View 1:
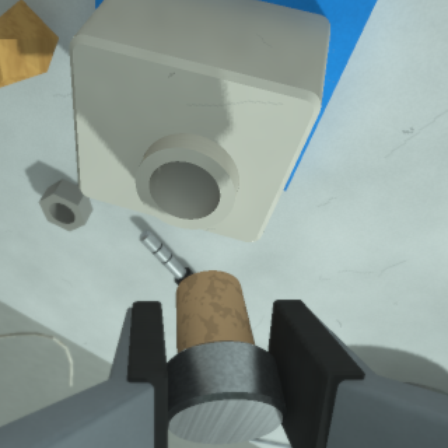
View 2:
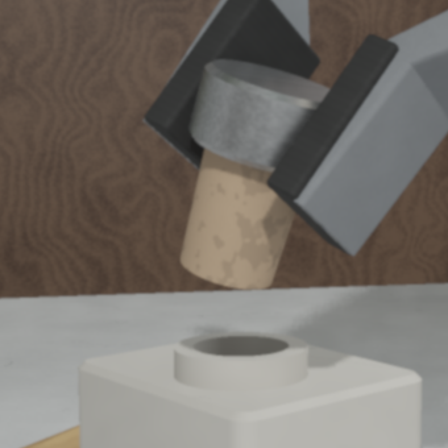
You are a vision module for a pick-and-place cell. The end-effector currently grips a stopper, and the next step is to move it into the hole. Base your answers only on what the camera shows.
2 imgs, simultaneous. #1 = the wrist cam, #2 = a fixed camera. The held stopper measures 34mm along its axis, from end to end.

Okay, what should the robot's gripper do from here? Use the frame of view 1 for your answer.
Swing the stopper's rear end 16.6° left and 6.6° away from the camera, pivoting on its tip. Shift the stopper 13.1 mm left and 12.9 mm towards the camera. Then push it straight in.
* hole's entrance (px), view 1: [183, 192]
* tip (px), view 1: [208, 292]
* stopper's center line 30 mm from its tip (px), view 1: [222, 406]
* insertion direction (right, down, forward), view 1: [0.29, -0.79, 0.54]
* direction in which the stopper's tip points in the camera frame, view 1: [-0.01, -0.78, 0.62]
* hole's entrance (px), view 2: [241, 345]
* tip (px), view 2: [226, 270]
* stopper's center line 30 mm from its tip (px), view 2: [272, 102]
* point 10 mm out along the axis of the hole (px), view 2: [240, 293]
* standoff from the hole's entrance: 17.3 mm
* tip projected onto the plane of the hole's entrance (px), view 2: [226, 369]
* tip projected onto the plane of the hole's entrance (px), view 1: [221, 241]
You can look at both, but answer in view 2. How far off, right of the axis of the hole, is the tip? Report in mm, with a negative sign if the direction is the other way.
-2.6
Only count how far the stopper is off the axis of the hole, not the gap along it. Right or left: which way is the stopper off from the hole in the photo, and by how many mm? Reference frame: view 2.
Left, 2.6 mm
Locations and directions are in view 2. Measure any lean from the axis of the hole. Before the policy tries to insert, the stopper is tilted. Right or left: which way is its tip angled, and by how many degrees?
Left, 15.0 degrees
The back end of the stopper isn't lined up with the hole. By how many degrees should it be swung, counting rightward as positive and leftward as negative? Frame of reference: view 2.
-15.0°
